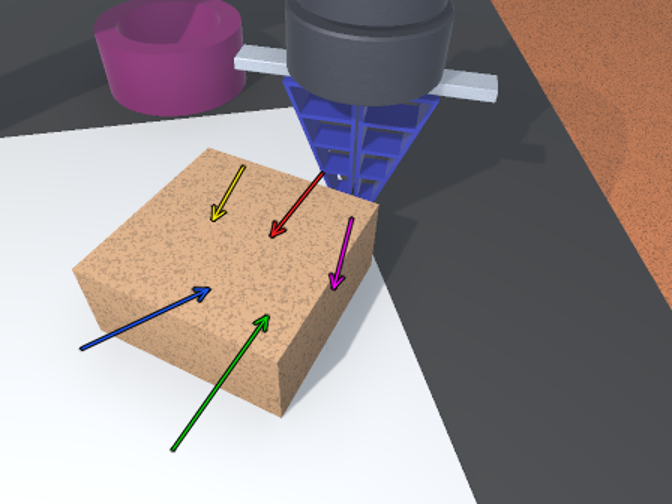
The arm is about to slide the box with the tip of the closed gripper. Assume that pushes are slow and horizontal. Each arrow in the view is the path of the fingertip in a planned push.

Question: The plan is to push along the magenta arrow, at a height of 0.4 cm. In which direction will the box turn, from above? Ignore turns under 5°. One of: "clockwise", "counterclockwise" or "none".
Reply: clockwise
